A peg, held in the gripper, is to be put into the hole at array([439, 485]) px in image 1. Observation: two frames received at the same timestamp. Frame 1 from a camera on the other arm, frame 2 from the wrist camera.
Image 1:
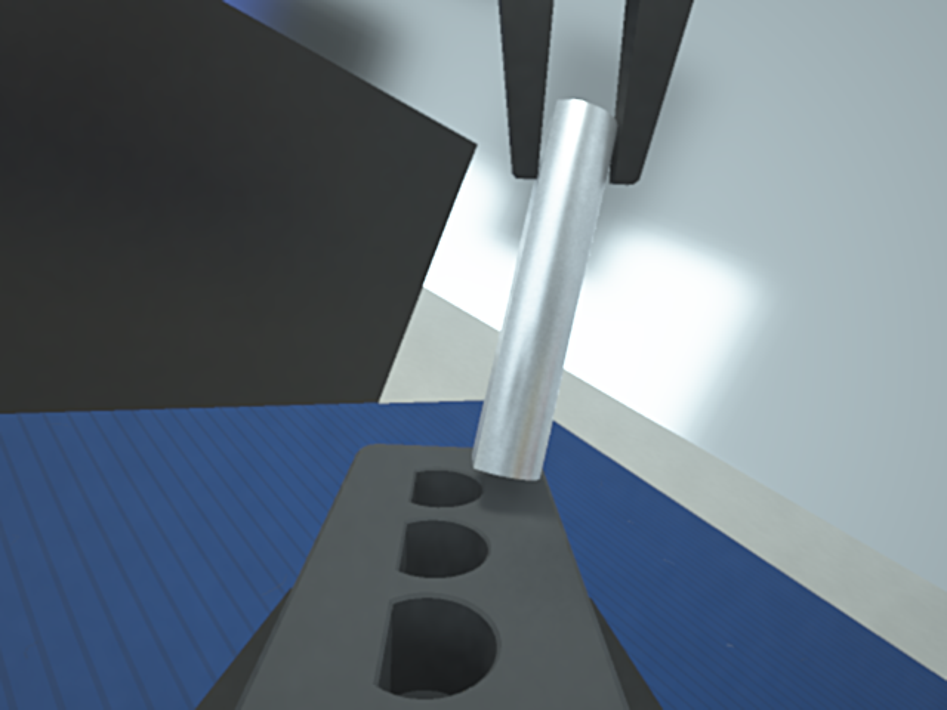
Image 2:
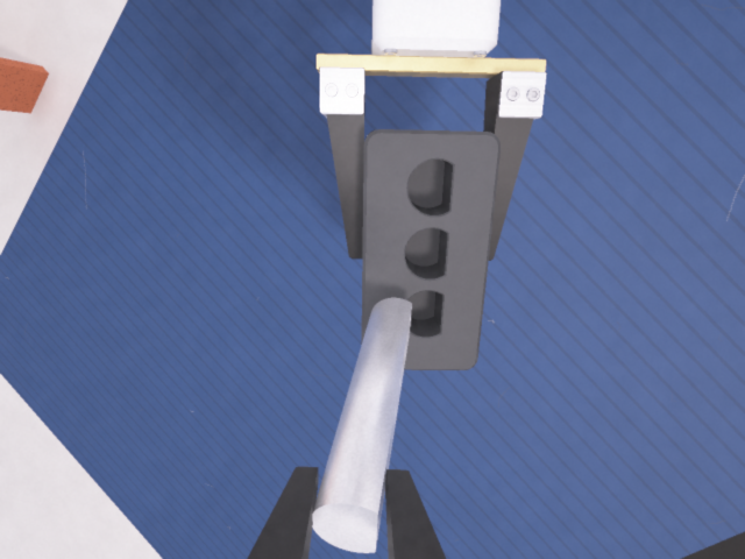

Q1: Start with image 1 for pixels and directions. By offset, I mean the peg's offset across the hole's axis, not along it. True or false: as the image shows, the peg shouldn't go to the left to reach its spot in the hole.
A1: False
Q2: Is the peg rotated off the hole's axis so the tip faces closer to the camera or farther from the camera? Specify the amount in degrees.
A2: closer, 13.7°
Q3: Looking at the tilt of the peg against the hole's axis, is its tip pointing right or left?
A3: left
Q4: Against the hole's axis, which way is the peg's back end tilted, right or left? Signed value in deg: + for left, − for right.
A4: -9.7
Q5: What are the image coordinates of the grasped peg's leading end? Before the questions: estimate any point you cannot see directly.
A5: [496, 467]
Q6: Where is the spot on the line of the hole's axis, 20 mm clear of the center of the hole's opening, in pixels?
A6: [442, 409]
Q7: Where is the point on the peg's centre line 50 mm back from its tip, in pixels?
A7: [540, 273]
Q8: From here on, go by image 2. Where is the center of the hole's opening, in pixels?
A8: [427, 314]
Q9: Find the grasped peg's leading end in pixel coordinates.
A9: [396, 319]
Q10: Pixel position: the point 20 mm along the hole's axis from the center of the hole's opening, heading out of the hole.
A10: [434, 335]
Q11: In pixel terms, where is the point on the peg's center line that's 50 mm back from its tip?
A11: [377, 409]
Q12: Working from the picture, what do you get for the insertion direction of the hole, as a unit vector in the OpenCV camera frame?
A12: [-0.01, -0.32, 0.95]
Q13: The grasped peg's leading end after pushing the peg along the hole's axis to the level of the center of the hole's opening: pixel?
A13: [395, 313]
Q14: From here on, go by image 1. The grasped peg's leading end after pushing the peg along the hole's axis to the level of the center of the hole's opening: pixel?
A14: [495, 488]
